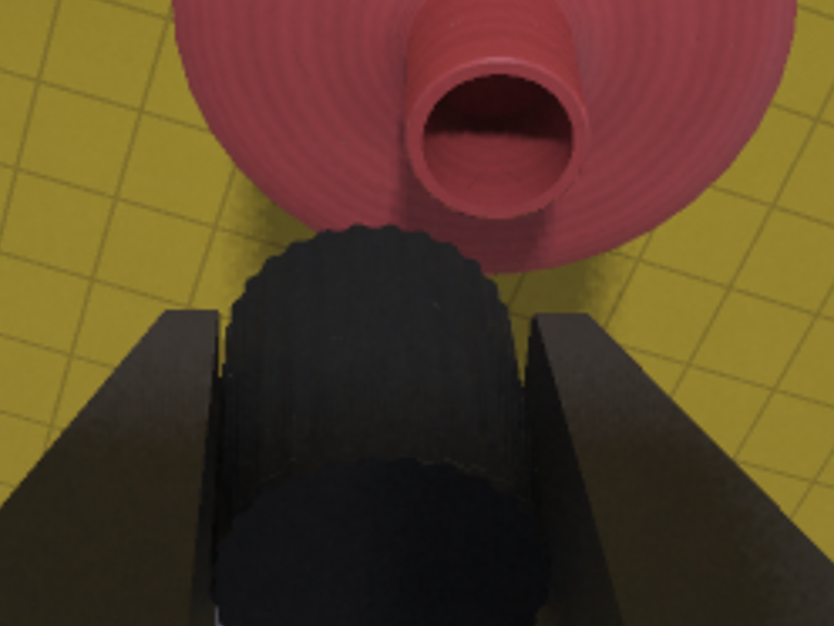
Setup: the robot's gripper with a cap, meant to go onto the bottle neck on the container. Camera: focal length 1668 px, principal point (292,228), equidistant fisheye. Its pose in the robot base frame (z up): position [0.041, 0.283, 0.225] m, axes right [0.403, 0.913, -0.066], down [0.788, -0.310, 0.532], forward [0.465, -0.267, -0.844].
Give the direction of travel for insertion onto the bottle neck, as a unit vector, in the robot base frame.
[0.00, 0.00, -1.00]
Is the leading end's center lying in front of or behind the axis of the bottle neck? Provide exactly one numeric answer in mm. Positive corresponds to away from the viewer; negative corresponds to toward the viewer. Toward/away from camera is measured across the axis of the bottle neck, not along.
+7.6
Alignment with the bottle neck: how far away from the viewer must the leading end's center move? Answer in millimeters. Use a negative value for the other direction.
-7.6
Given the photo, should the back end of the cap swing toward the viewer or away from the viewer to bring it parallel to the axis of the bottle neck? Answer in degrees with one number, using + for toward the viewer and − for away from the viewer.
+1
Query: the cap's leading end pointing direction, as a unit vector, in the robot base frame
[-0.03, -0.05, -1.00]
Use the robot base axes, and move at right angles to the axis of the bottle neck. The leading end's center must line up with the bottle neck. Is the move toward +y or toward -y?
+y
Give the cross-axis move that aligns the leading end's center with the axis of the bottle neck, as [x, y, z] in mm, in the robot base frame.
[-3.8, 11.5, 0.0]
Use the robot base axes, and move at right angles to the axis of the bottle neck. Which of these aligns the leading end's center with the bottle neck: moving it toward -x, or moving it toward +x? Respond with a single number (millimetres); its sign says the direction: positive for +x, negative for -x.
-3.8
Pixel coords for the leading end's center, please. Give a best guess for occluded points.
(368,345)
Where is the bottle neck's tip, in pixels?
(498,142)
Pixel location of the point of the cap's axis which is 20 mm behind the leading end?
(378,543)
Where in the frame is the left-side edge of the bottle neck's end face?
(405,143)
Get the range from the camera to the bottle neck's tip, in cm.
12.5 cm
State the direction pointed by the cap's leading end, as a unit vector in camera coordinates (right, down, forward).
[0.01, -0.54, 0.84]
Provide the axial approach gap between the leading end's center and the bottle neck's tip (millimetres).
15.1 mm
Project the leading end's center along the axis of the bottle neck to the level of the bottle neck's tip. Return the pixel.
(374,229)
